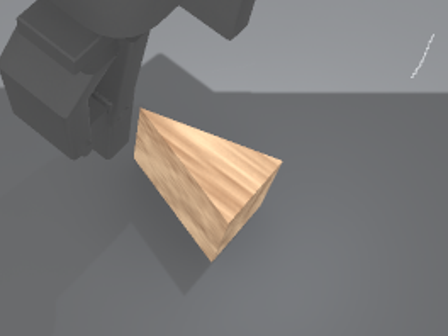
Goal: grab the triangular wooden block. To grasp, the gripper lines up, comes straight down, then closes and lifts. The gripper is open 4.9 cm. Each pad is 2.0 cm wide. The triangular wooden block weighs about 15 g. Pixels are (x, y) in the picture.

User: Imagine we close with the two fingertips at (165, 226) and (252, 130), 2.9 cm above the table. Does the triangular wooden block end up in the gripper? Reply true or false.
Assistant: true
